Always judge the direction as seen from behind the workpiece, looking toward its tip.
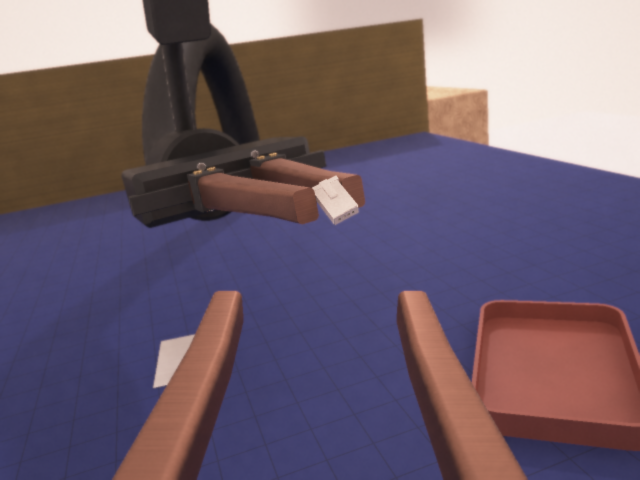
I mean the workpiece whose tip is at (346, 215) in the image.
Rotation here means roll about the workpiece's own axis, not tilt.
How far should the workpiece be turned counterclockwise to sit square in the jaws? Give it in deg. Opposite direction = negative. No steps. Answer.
17
